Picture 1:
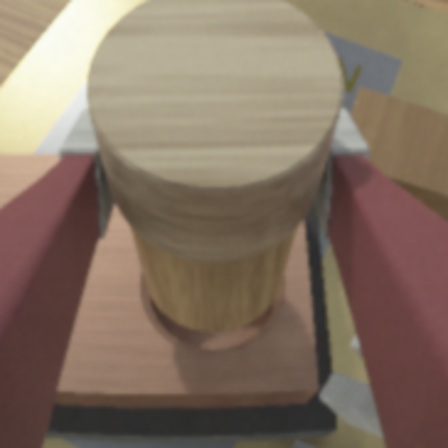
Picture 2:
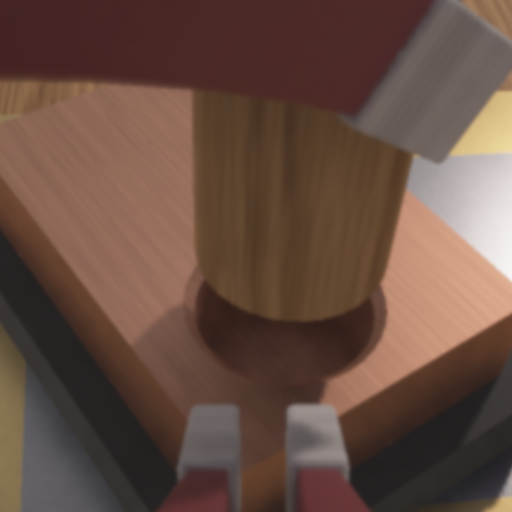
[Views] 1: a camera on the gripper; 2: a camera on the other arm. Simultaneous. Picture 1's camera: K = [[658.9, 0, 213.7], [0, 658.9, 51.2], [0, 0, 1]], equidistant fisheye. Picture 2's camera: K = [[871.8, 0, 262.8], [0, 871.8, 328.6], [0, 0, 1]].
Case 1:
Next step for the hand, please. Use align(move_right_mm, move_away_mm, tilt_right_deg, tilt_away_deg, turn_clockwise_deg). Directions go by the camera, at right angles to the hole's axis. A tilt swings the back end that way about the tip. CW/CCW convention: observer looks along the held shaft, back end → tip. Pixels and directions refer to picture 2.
align(-0.1, 0.1, 0, 0, 0)
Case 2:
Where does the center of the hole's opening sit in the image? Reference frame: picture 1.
(212, 284)
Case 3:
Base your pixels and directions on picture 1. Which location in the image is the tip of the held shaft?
(213, 264)
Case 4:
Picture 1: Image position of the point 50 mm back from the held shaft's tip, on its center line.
(214, 150)
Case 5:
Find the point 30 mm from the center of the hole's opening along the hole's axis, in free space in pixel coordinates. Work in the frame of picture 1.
(212, 236)
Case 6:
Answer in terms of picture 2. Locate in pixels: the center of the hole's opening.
(285, 302)
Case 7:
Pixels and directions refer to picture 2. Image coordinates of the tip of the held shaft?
(291, 246)
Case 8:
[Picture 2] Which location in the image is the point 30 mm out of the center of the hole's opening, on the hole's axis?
(299, 165)
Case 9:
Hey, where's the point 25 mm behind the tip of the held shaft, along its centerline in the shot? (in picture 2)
(305, 116)
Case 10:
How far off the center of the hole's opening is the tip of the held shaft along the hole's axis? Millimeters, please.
13.7 mm
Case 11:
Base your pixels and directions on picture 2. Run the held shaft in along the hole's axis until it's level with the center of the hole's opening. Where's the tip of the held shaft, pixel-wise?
(286, 302)
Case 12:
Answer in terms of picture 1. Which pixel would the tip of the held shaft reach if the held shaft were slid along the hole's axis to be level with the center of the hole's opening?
(213, 284)
